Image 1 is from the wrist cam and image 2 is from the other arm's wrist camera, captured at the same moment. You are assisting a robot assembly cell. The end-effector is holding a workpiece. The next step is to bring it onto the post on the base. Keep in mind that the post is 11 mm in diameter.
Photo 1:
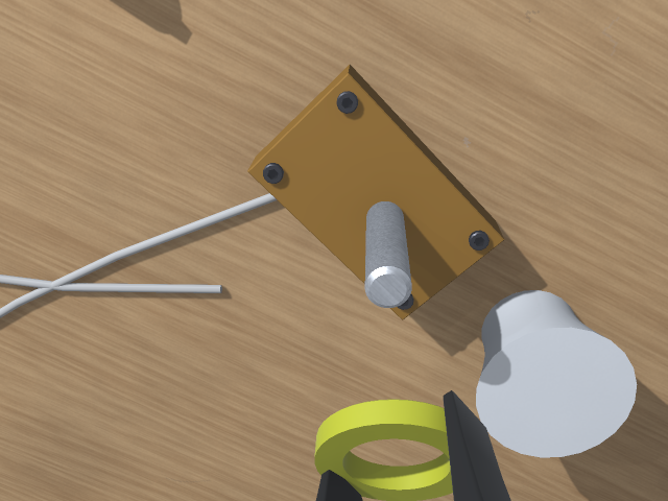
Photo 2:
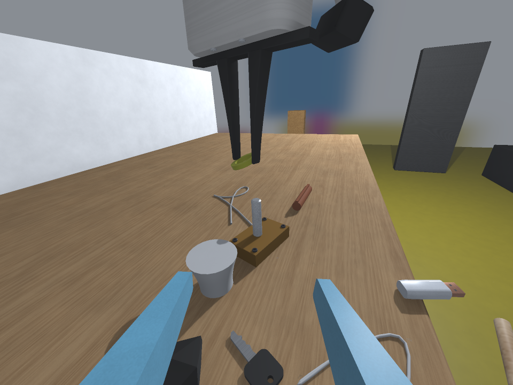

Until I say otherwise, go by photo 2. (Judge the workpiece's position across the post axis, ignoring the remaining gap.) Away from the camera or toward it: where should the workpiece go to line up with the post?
Away from it
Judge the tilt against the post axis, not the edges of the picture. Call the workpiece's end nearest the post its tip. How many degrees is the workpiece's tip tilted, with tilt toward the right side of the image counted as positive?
21.9°
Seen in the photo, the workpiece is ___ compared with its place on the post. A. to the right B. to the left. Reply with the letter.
B
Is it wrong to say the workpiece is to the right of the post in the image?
Yes
